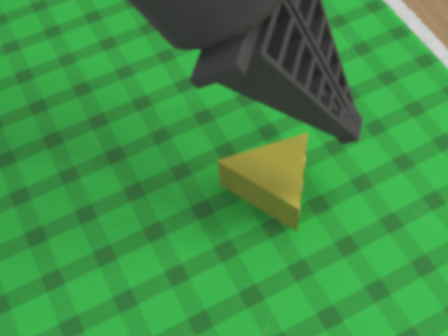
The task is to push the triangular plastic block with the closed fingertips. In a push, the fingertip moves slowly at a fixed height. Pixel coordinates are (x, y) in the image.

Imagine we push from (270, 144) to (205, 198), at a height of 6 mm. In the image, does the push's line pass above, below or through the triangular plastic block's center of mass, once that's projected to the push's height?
Above it

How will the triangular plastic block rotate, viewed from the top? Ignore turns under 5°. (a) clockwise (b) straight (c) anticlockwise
c
